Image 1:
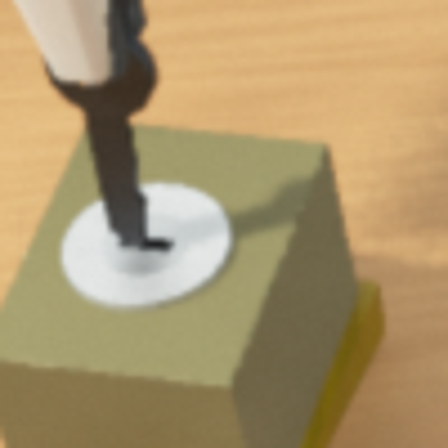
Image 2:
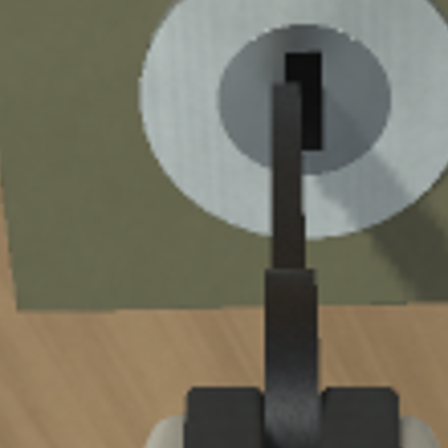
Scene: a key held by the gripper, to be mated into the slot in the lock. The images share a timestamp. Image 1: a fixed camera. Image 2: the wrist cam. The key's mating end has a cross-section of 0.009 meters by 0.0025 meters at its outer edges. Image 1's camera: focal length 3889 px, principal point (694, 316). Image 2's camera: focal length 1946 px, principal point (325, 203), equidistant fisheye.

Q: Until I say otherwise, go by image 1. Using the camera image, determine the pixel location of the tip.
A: (138, 241)

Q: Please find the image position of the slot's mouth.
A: (146, 243)

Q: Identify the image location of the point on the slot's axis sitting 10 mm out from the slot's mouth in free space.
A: (135, 201)

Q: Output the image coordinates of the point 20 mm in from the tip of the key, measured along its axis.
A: (119, 154)

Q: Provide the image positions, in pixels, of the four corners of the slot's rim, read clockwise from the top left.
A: (121, 233), (176, 239), (170, 253), (115, 247)

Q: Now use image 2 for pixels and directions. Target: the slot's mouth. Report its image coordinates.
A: (304, 101)

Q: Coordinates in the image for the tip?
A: (284, 111)

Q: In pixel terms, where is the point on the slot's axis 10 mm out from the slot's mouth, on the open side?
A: (304, 161)

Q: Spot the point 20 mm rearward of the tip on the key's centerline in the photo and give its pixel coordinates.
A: (287, 246)

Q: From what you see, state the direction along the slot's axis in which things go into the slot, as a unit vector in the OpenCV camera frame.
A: [-0.01, -0.54, 0.84]

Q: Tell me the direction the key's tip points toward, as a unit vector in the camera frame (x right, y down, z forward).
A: [-0.03, -0.56, 0.83]

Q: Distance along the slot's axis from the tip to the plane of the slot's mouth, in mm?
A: 2.3 mm

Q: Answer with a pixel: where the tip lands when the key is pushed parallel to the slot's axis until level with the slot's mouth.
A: (284, 98)

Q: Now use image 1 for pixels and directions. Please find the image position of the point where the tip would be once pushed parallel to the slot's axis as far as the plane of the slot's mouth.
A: (141, 250)

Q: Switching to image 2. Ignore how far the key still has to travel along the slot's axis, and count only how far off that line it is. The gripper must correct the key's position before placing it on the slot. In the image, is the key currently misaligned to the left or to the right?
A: To the left

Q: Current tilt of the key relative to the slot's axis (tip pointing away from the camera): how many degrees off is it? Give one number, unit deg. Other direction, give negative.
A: -1.4

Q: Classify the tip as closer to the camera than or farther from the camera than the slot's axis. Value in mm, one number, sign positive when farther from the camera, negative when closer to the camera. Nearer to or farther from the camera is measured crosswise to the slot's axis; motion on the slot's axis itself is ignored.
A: -0.3

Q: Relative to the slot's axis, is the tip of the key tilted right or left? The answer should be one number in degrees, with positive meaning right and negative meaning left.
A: -0.8
